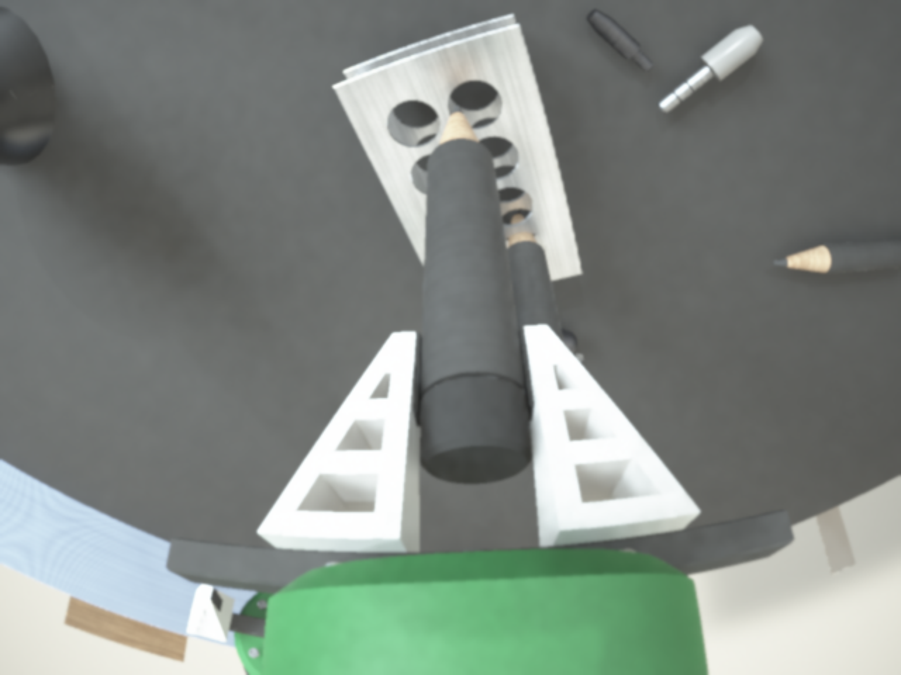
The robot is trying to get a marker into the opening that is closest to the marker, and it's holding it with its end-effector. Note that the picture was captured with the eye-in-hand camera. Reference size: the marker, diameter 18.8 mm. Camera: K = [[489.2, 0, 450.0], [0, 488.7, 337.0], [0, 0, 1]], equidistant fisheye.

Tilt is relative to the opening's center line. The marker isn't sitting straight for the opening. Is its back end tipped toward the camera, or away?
Away

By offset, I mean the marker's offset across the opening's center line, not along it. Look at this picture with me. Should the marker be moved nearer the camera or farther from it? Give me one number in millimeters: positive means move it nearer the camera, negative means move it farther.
-1.9 mm

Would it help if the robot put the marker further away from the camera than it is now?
Yes

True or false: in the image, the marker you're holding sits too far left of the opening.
True

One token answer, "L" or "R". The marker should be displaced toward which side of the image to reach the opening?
R

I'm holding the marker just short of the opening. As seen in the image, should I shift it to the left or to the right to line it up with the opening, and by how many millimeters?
To the right, 6.4 mm
